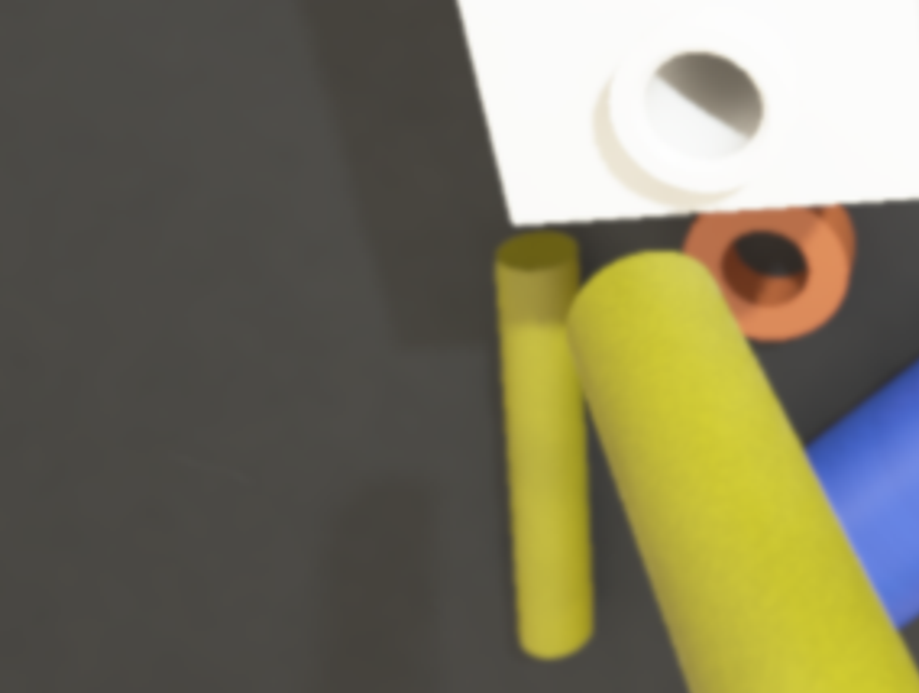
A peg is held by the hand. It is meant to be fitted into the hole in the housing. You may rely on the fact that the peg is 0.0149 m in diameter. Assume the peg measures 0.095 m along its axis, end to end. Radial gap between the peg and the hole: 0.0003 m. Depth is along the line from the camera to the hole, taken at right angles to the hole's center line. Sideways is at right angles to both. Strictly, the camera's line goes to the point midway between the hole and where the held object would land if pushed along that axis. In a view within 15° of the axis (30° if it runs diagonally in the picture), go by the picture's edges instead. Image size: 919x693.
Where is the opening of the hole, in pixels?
(701, 110)
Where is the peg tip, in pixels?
(643, 316)
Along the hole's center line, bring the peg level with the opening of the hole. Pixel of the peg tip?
(739, 125)
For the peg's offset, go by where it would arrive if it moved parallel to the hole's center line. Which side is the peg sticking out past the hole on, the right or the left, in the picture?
right
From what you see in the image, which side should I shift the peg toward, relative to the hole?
The left
